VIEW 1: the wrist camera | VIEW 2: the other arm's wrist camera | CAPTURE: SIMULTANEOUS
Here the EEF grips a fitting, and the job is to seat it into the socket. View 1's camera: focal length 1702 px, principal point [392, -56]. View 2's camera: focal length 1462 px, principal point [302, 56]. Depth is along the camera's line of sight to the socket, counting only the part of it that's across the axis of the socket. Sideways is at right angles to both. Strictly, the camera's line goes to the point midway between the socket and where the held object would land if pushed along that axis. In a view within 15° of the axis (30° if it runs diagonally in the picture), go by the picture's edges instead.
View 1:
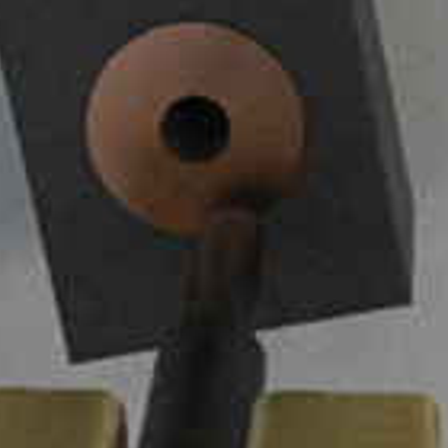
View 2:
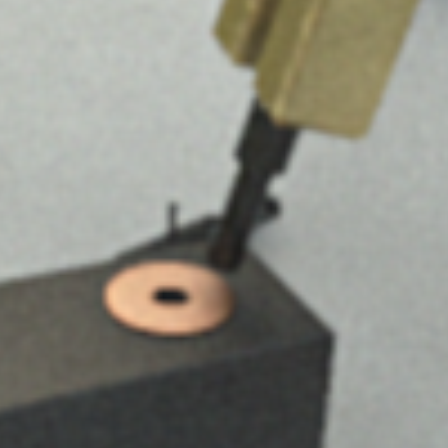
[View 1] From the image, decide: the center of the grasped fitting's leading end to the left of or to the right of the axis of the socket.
Right
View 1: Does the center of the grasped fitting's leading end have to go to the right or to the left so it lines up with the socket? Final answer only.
Left
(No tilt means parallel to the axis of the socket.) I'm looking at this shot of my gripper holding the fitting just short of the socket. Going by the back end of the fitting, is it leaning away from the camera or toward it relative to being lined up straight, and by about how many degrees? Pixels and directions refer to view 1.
Away from the camera, 14.1°
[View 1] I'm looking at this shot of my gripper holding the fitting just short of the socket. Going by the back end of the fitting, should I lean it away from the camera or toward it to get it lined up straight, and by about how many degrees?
Toward the camera, 14.1°
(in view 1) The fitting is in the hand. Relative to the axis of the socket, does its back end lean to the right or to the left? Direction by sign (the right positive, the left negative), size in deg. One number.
+6.8
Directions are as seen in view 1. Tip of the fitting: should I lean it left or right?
Right.
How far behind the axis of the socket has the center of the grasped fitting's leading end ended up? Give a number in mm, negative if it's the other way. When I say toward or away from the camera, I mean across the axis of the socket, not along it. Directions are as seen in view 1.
+6.4
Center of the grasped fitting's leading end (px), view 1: [232, 235]
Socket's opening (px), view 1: [195, 129]
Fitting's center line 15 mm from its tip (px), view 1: [214, 348]
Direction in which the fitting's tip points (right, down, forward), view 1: [0.01, -0.41, 0.91]
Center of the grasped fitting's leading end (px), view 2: [221, 264]
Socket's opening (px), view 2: [170, 296]
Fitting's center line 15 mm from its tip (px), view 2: [255, 174]
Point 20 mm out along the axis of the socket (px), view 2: [179, 171]
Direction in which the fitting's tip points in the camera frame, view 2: [-0.34, 0.91, 0.25]
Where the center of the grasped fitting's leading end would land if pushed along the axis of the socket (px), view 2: [220, 279]
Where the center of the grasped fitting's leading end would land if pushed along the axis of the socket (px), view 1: [235, 226]
